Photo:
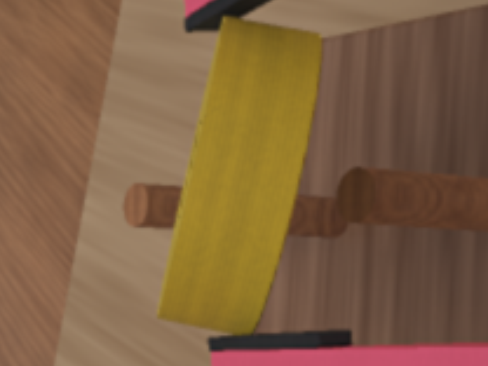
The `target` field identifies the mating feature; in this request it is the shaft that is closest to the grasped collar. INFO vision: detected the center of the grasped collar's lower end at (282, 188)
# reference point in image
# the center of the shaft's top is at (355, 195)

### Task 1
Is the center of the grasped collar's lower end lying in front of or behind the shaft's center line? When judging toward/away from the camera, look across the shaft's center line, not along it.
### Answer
in front
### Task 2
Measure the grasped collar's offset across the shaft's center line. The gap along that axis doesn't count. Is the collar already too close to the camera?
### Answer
Yes
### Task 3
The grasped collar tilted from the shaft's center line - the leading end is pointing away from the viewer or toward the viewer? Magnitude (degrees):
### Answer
34° toward
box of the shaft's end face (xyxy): [336, 166, 376, 222]
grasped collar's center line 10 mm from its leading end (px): (206, 172)
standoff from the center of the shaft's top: 13.0 mm
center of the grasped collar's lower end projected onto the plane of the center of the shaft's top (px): (360, 193)
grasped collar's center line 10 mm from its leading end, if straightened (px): (219, 183)
